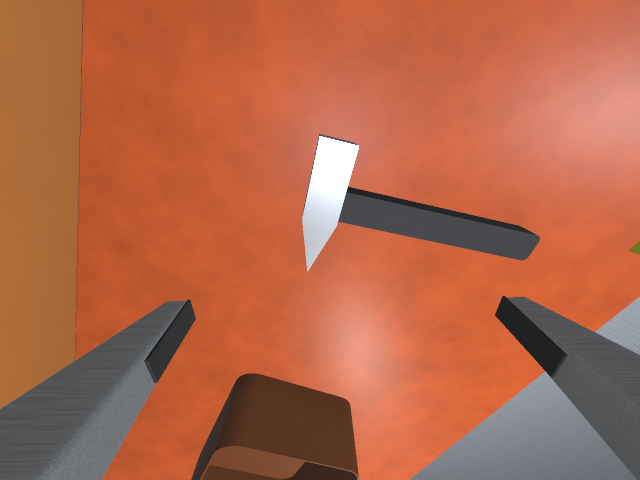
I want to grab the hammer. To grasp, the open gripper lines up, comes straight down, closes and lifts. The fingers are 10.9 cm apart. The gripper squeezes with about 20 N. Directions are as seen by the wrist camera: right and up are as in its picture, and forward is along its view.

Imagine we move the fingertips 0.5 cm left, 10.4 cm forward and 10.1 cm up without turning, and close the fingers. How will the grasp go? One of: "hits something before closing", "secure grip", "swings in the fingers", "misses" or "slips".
swings in the fingers

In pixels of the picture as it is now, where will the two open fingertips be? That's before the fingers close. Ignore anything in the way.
[255, 141] and [396, 140]

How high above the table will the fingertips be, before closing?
2.4 cm
